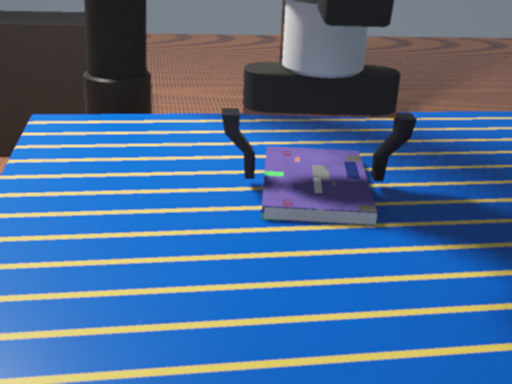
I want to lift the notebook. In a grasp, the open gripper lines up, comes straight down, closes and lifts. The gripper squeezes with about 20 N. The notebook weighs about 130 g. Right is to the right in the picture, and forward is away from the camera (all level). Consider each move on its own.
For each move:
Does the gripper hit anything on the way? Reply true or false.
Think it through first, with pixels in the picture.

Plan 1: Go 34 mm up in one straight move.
Path of the gripper's tip: (313, 176) to (316, 141)
Height above the table: 10 mm to 44 mm
Nothing is in the way.
Answer: false

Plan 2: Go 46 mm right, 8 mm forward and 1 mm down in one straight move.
Path of the gripper's tip: (313, 176) to (362, 176)
Height above the table: 10 mm to 8 mm
After 10 mm, a finger hits the notebook at (265, 175).
Answer: true

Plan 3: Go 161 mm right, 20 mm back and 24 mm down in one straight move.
Path of the gripper's tip: (313, 176) to (492, 216)
Height above the table: 10 mm to -14 mm
After 9 mm, a finger hits the notebook at (264, 176).
Answer: true
